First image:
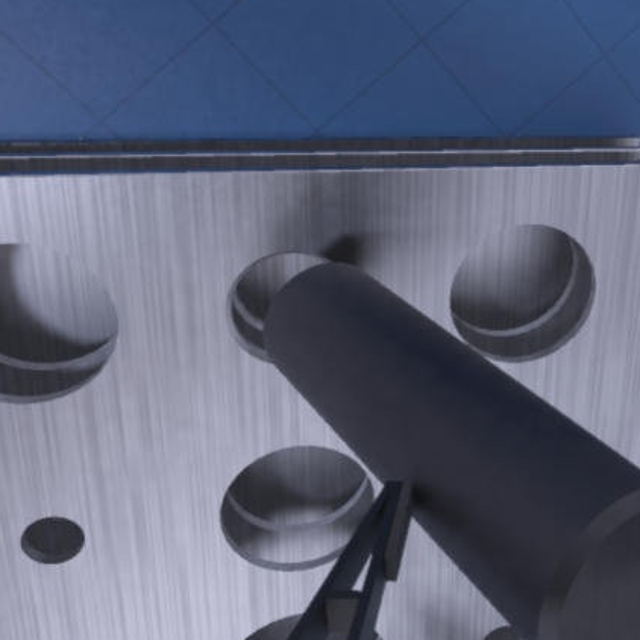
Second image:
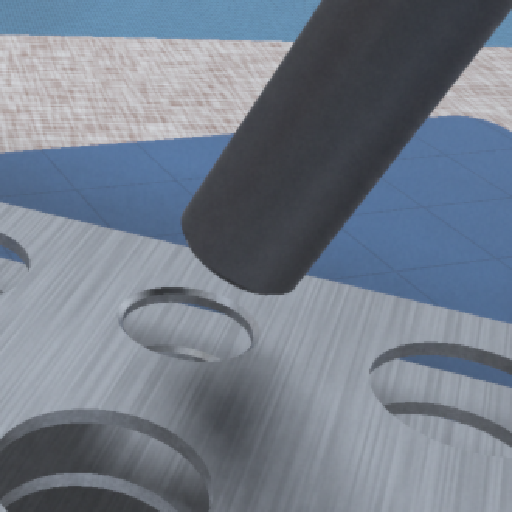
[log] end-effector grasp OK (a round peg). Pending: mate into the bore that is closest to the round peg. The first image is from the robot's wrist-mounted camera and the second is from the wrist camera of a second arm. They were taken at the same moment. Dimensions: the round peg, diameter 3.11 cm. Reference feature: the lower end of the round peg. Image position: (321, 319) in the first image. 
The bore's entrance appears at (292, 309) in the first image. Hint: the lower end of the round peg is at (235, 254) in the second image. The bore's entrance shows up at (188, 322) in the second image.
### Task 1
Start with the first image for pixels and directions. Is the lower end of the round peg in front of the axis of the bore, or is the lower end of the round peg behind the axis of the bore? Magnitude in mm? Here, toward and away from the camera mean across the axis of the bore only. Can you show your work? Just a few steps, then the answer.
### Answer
The first image: leading end at (321, 319), bore at (292, 309)
The second image: leading end at (235, 254), bore at (188, 322)
Let g be the gap along the axis, d the offset away from the first image's camera, and s the offset to the right in the first image
s ≈ 7.1 mm
In the first image it looks 2.6 mm out along the axis: 0.43 g + 0.9 d - 0.03 s = 2.6
In the second image it looks 17.2 mm out along the axis: 0.86 g - 0.5 d - 0.08 s = 17.2
Solving: g = 17.6 mm, d = -5.3 mm
Answer: 5.3 mm in front

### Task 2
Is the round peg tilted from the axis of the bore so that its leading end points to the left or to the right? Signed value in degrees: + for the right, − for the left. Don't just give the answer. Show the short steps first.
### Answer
Leading end at (321, 319)
50 mm back along its center line: (424, 409)
If it were straight, that would be at (331, 432)
The difference has a component of 95.2 px to the right
At about 5.14 px/mm, that's 95.2 / 5.14 = 18.5 mm
Its back end leans asin(18.5 / 50) = 22° that way, so its leading end points to the left
Answer: -22

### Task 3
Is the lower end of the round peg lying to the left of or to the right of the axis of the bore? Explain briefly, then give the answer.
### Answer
Leading end at (321, 319), bore at (292, 309)
Gap along the axis ≈ 17.7 mm
Pushed straight in, it lands at (319, 290)
Its miss has a component of 27.7 px to the right
Scale that way ≈ 3.87 px/mm
Offset = 27.7 / 3.87 = 7.2 mm
Answer: right
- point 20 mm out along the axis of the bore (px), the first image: (292, 344)
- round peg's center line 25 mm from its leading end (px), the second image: (295, 169)
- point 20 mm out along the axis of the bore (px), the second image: (201, 248)
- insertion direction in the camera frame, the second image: [-0.05, 0.83, 0.56]
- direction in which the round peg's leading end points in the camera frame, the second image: [-0.39, 0.68, 0.62]
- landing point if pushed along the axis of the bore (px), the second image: (222, 319)
